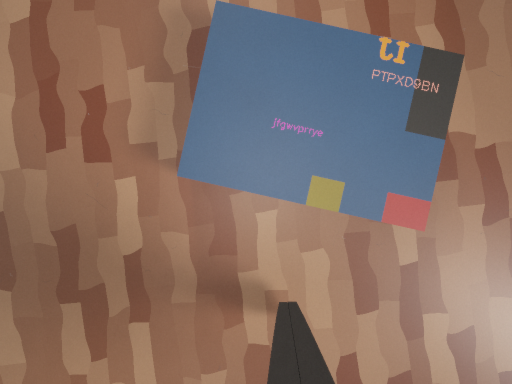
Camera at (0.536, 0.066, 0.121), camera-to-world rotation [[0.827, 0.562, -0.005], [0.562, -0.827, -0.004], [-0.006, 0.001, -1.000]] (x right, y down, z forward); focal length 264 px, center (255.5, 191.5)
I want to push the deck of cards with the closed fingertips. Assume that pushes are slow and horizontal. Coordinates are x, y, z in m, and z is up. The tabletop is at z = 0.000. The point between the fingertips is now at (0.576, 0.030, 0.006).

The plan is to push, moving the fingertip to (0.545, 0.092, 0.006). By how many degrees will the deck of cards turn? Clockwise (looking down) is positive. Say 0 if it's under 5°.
0

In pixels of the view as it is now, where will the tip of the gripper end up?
(308, 154)

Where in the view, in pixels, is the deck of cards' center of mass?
(314, 122)

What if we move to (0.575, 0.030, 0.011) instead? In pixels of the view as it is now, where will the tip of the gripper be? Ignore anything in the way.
(287, 316)

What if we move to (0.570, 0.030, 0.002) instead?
(274, 299)

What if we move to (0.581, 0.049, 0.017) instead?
(330, 291)
